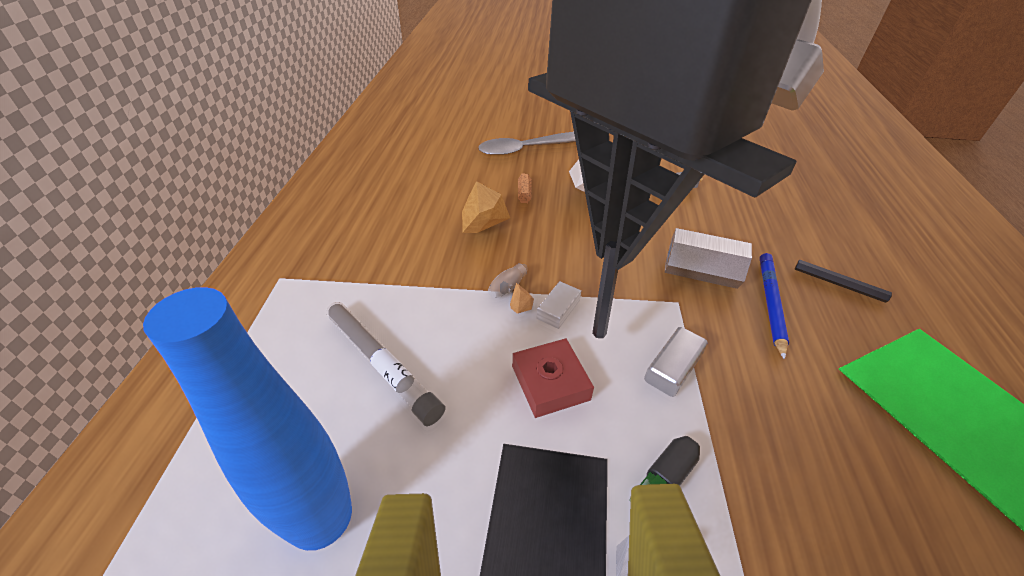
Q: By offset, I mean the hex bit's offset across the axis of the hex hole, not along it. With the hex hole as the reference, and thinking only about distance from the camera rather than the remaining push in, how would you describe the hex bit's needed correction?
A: Closer to the camera
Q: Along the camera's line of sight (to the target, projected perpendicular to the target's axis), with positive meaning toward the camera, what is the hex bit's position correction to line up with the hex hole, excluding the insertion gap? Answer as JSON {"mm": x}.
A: {"mm": 19.2}
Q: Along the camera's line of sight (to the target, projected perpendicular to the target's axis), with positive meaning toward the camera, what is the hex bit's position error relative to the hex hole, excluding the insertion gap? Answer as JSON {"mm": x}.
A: {"mm": -19.2}
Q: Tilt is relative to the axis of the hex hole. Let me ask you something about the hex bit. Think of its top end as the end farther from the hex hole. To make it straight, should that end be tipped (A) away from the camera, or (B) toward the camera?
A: B
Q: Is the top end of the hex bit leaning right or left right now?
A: Left
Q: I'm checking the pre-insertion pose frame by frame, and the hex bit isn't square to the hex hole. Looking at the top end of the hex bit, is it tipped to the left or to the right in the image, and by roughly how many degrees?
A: To the left, about 2°
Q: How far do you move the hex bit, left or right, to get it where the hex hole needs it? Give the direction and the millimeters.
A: 22.6 mm left
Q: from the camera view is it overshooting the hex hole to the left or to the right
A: to the right
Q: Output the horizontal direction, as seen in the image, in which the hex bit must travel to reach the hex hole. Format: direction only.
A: left
